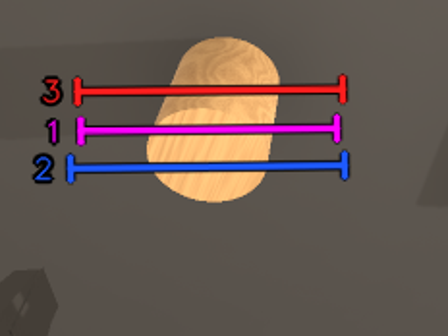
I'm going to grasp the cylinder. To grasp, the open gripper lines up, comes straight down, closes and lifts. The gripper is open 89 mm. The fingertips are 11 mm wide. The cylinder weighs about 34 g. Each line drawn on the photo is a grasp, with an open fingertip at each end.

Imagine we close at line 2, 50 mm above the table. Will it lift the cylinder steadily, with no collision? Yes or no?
No
